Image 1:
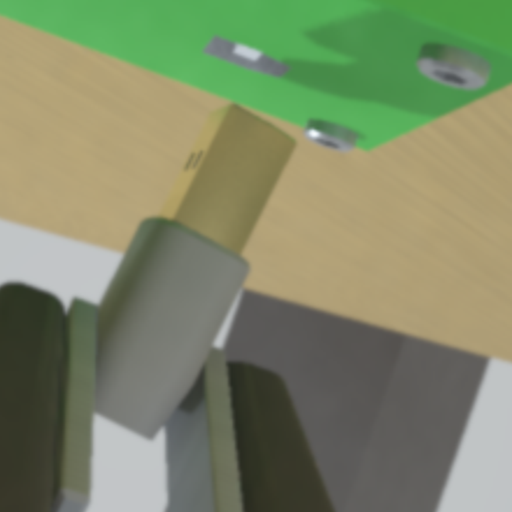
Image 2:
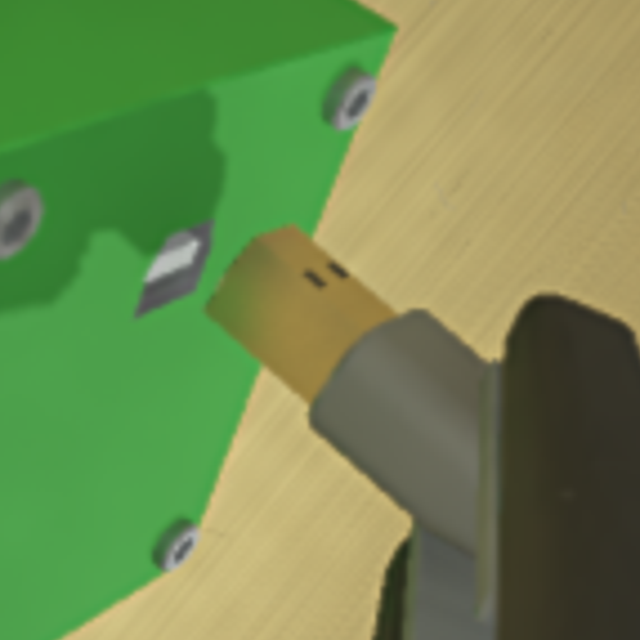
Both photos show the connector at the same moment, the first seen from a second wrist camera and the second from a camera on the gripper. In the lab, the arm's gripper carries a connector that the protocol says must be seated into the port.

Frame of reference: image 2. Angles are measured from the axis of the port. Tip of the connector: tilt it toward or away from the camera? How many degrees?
Away, 5°
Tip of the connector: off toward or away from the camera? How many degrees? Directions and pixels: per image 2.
Toward, 5°
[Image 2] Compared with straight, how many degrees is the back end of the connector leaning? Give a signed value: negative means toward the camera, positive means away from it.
+5°
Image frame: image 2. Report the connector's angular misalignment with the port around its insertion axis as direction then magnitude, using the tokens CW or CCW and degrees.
CW 5
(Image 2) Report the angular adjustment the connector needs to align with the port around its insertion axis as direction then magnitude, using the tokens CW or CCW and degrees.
CCW 5
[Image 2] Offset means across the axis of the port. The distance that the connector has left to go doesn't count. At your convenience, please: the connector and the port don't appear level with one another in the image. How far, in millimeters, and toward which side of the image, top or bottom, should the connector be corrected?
Toward the bottom, 3 mm
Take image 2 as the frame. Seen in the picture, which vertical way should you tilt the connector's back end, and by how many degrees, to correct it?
Up, 6°
